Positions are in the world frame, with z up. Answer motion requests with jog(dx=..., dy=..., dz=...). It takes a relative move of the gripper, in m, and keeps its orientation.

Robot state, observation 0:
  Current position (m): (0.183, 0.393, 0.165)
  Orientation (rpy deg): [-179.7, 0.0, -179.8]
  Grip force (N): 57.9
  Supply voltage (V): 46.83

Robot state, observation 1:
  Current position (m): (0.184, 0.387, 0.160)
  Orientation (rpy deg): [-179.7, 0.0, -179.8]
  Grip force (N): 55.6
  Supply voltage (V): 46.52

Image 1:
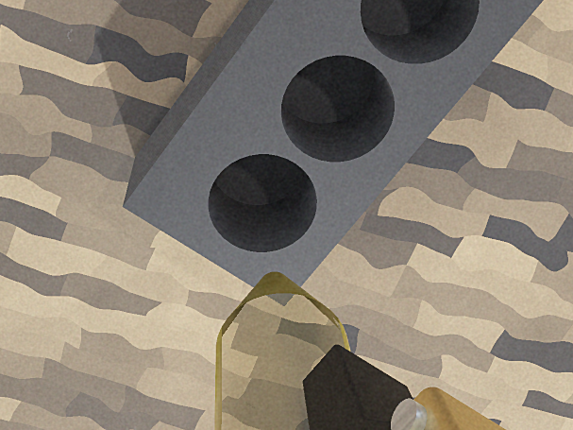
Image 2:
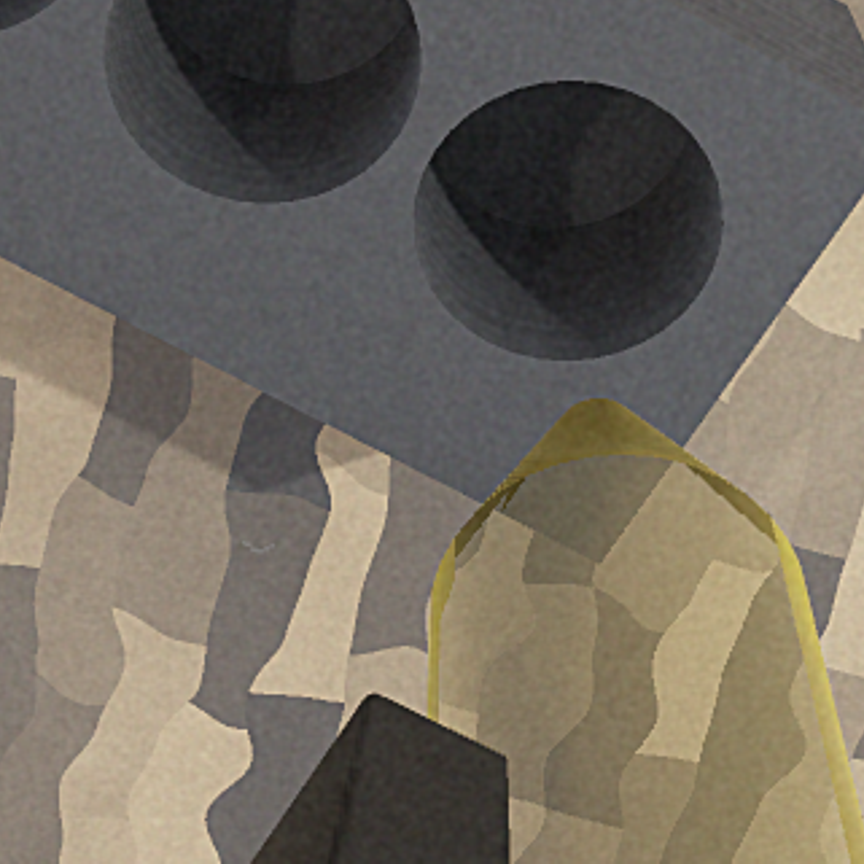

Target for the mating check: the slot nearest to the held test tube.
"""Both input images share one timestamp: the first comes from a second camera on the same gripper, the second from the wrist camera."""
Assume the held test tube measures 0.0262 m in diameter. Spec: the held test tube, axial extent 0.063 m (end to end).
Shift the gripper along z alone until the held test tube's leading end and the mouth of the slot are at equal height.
jog(dx=0.000, dy=0.000, dz=-0.038)

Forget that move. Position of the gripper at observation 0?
(0.183, 0.393, 0.165)

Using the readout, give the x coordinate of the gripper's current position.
0.184 m
